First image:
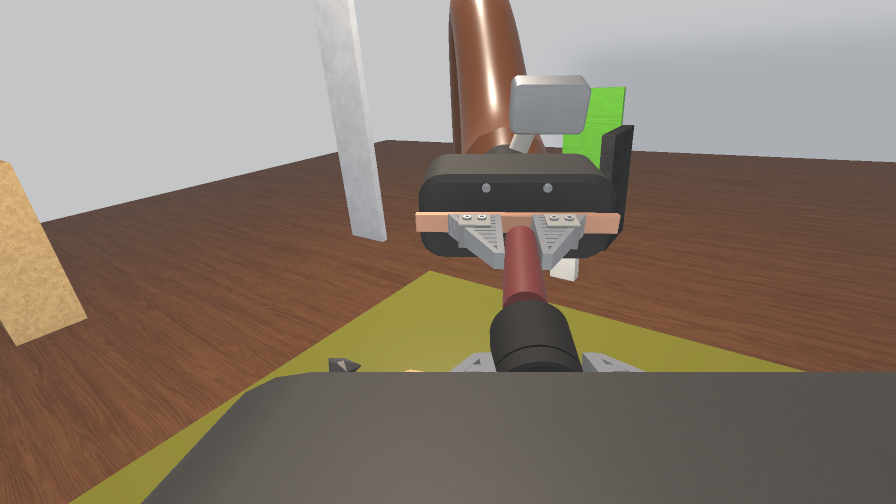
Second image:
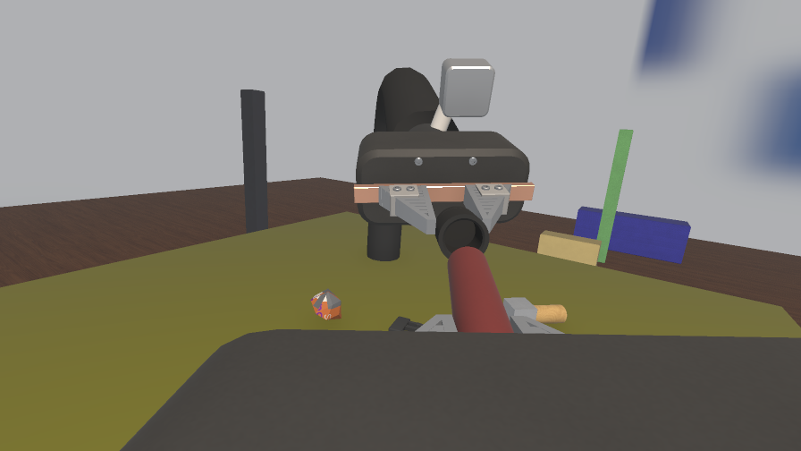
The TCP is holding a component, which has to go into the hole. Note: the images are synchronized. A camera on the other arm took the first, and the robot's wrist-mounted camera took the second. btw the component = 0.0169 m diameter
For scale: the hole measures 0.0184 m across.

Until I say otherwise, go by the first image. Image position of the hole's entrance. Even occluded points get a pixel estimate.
x=528, y=332
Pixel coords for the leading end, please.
x=525, y=312
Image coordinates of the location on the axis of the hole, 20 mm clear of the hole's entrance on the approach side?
x=522, y=297
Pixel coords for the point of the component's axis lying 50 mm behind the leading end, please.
x=521, y=259
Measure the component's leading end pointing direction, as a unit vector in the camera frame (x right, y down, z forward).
[-0.14, 0.36, -0.92]
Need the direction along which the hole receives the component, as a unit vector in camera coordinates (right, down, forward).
[-0.07, 0.46, -0.89]
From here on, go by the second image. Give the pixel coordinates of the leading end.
x=467, y=265
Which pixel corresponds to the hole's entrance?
x=463, y=239
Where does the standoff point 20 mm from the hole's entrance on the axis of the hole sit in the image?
x=471, y=250
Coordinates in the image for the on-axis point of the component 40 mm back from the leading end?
x=478, y=313
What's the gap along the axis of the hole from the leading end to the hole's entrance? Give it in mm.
20 mm
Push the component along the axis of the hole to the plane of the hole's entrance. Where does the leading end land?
x=460, y=252
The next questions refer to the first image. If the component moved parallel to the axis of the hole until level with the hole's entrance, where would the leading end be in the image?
x=532, y=349
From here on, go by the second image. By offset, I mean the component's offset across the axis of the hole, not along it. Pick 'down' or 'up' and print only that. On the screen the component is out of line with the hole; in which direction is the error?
down
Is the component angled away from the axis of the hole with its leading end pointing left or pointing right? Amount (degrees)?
right, 4.2 deg
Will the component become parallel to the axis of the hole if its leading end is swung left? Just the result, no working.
yes
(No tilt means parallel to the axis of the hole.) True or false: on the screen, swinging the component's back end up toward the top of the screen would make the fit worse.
False
